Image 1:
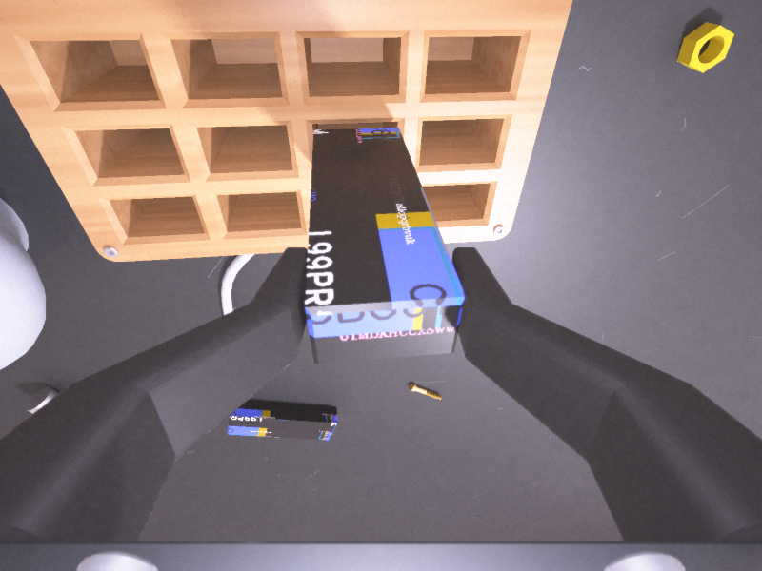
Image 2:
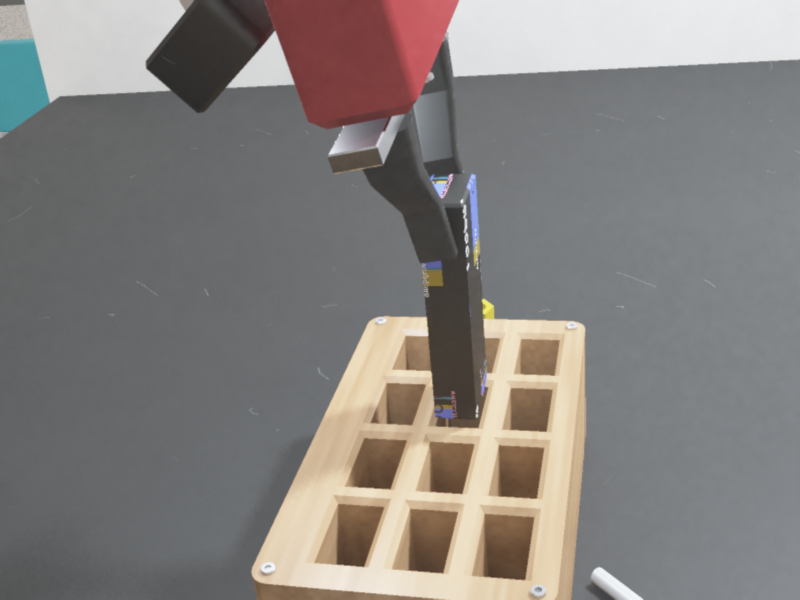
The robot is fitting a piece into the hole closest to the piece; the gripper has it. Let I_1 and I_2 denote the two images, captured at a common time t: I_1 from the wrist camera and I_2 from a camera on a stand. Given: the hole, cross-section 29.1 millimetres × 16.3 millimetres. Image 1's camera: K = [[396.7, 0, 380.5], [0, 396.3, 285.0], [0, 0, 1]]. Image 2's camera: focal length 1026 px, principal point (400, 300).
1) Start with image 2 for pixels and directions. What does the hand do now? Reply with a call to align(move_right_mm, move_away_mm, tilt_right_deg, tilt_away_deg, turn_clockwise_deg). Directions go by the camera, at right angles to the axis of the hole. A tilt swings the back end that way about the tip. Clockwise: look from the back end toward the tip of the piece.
align(0.0, -0.1, 0, 0, 0)
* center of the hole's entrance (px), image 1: (356, 148)
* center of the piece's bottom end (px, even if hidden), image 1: (357, 150)
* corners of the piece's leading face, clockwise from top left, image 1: (317, 131), (395, 129), (394, 167), (320, 169)
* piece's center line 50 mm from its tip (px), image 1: (369, 230)
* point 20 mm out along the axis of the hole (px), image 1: (360, 174)
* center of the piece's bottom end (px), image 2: (461, 398)
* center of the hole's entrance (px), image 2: (462, 402)
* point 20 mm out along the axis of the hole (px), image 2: (459, 357)
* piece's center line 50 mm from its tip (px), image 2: (453, 281)
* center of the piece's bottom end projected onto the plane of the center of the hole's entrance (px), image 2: (462, 402)
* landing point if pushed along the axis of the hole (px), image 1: (356, 148)
